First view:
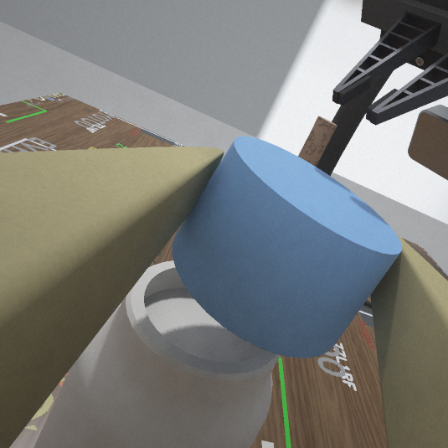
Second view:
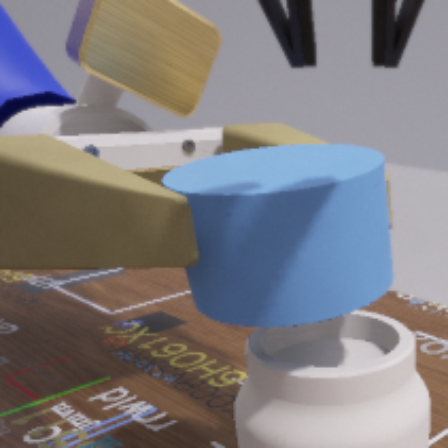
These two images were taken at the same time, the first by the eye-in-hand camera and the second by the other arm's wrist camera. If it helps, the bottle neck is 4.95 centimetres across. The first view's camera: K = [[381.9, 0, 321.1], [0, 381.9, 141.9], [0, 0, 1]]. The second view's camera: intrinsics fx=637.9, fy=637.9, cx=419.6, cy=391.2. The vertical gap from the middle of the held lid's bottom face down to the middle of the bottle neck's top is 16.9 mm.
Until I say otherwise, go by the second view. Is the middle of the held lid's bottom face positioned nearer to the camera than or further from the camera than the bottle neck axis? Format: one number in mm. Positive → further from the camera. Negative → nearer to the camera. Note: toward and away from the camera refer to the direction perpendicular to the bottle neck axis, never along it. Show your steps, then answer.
The second view: leading end at [295, 284], bottle neck at [331, 337]
The first view: leading end at [260, 278], bottle neck at [212, 308]
Let g be the gap along the axis, d the offset away from the second view's camera, and s the offset to the right in the second view
s ≈ -9.2 mm
In the second view it looks 14.9 mm out along the axis: 0.92 g + 0.39 d + 0.01 s = 14.9
In the first view it looks 12.2 mm out along the axis: 0.83 g - 0.49 d + 0.28 s = 12.2
Solving: g = 16.9 mm, d = -1.5 mm
Answer: -1.5
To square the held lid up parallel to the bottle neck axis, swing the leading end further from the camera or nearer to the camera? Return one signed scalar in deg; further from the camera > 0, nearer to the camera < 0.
-3
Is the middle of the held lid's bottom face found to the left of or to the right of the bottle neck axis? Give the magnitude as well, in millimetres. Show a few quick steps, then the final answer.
Leading end at [295, 284], bottle neck at [331, 337]
Gap along the axis ≈ 16.9 mm
Pushed straight on, it lands at [299, 340]
Its miss has a component of 31.7 px to the left
Scale that way ≈ 3.46 px/mm
Offset = 31.7 / 3.46 = 9.2 mm
Answer: 9.2 mm left
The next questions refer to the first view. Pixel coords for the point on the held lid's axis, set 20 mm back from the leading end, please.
[297, 223]
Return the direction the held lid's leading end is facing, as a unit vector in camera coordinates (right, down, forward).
[-0.54, 0.83, 0.11]
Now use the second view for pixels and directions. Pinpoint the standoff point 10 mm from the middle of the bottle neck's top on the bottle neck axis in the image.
[329, 305]
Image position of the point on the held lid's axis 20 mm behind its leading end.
[283, 212]
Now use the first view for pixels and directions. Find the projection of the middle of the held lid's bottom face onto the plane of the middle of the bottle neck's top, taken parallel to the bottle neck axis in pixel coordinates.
[235, 326]
